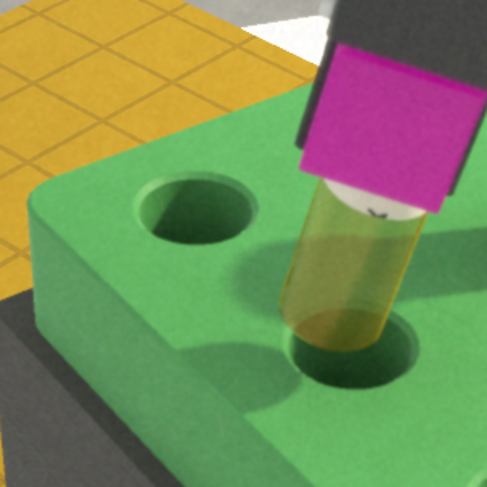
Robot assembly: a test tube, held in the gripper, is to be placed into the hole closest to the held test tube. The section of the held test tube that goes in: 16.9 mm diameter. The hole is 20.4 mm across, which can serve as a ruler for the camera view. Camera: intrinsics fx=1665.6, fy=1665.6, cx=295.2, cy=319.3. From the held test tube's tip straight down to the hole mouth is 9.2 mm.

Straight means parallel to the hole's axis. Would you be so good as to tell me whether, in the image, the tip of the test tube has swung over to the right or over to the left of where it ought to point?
It has swung 12° over to the left.
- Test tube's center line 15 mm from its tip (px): x=355, y=245
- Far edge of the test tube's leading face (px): x=331, y=288
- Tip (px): x=328, y=318
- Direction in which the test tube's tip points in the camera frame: [-0.26, 0.73, 0.63]

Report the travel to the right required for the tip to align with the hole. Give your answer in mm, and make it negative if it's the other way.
3.9

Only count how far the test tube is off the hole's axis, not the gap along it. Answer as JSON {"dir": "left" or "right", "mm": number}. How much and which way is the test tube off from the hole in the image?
{"dir": "left", "mm": 3.9}

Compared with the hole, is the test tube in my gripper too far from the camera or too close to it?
It's too close to the camera.

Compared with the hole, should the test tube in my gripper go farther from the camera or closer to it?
It should go farther from the camera.
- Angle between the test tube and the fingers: 0 degrees
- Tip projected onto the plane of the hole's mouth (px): x=325, y=362
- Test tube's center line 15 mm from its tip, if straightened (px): x=334, y=242
